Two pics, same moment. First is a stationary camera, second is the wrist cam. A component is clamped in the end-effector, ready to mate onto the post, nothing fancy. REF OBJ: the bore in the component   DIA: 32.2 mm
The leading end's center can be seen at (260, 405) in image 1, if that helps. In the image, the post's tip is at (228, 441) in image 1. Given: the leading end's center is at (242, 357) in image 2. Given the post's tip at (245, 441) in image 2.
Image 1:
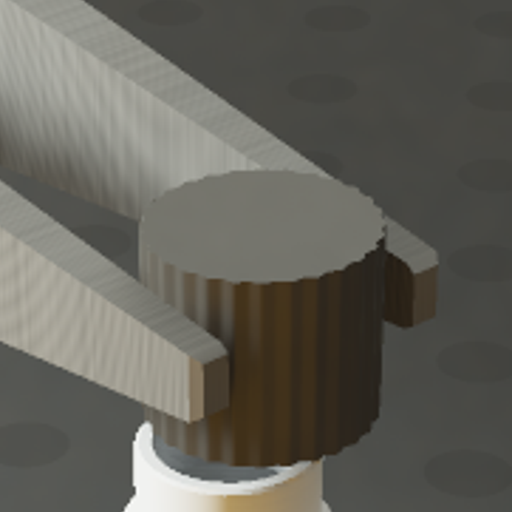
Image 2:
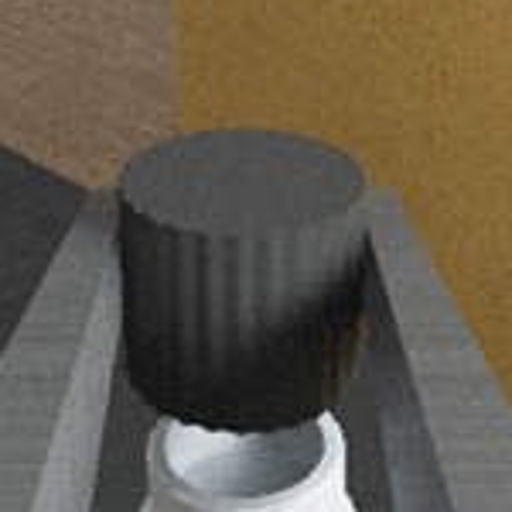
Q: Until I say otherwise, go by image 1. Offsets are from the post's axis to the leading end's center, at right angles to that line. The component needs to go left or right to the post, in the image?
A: Left
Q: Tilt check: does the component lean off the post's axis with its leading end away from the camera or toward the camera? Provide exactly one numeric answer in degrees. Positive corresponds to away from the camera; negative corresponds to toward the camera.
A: 0.3
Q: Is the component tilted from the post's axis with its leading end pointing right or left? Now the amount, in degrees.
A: right, 0.8 degrees
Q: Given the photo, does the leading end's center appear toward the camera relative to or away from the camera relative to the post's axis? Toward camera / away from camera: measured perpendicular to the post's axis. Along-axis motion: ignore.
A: toward
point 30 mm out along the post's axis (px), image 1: (231, 276)
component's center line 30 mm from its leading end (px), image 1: (261, 234)
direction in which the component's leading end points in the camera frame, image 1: [0.05, 0.81, 0.58]
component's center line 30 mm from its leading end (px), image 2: (242, 186)
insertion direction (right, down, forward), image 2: [0.01, 0.94, 0.33]
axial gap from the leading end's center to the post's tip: 10.2 mm
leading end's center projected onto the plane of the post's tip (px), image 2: (243, 410)
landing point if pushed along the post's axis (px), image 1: (259, 459)
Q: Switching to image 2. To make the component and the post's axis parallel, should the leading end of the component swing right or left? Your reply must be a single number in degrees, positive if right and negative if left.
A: 0.8
